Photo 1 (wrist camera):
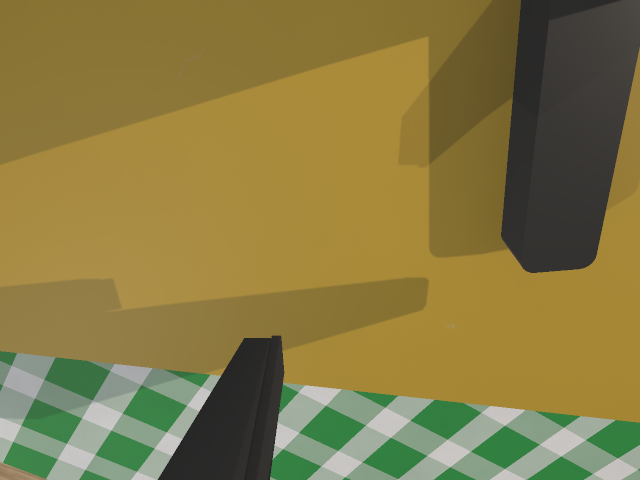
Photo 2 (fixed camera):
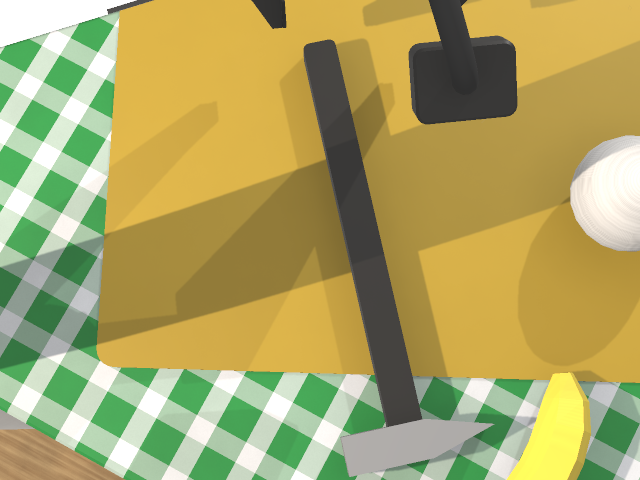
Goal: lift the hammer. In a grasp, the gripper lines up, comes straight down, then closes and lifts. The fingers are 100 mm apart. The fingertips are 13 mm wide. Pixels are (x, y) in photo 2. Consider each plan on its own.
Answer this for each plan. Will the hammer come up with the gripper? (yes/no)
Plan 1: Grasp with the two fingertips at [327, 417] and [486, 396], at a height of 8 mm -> yes
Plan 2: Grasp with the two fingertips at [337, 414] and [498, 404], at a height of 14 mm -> yes
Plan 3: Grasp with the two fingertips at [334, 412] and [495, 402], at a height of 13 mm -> yes
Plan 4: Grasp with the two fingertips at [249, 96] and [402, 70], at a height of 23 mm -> no
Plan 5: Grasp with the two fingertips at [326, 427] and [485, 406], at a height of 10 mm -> yes
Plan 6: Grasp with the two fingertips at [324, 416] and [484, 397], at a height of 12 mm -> yes
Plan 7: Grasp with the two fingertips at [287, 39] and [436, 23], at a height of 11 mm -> no
